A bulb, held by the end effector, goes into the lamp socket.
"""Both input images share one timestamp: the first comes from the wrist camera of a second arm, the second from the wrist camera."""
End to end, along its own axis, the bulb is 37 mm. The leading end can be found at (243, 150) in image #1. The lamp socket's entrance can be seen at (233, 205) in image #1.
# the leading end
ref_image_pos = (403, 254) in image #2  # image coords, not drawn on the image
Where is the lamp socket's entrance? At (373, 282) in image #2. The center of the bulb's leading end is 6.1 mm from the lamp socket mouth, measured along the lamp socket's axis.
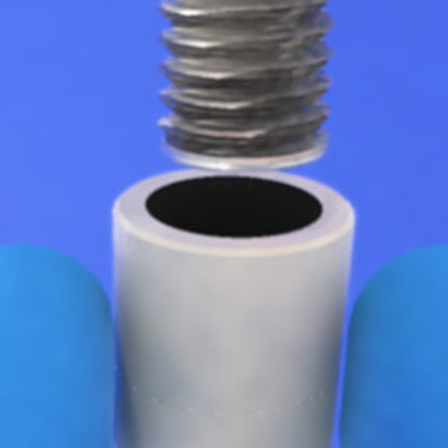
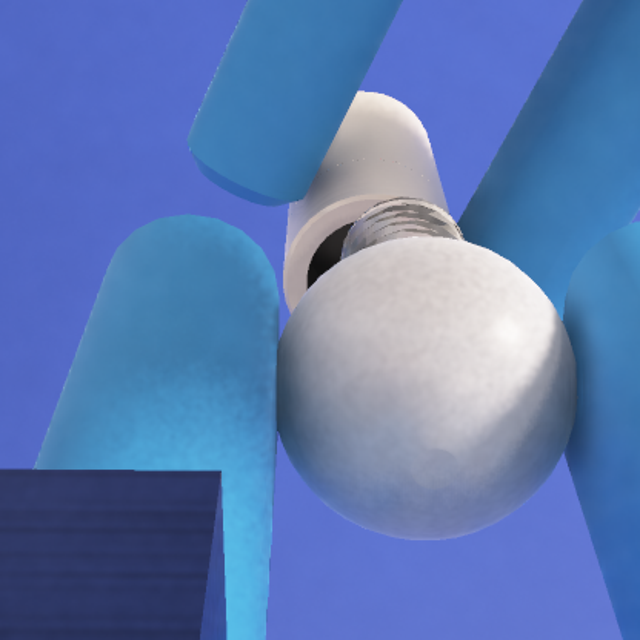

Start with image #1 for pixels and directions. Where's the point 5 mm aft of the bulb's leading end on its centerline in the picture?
(244, 77)
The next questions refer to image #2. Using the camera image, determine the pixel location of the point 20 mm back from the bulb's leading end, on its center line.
(417, 351)
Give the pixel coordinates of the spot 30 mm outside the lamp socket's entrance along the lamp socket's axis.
(386, 419)
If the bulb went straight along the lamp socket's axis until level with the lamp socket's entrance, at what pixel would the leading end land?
(400, 233)
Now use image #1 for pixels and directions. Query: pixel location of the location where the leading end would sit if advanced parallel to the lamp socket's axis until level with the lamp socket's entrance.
(239, 233)
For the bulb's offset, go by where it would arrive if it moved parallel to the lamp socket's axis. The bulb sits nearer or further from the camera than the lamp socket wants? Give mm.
Nearer, 6 mm.
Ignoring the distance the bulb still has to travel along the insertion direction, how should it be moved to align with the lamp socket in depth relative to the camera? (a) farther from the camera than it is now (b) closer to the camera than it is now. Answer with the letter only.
a
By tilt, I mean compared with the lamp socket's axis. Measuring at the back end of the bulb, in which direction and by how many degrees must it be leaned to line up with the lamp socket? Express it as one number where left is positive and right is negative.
-2°
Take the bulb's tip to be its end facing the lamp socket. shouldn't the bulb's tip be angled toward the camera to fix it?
no
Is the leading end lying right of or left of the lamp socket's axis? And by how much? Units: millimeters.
1 mm right
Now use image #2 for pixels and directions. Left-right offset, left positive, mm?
-3 mm
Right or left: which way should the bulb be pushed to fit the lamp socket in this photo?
It should be pushed to the left.
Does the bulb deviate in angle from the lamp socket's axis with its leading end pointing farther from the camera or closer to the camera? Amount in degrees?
3° closer
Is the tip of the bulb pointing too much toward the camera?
Yes
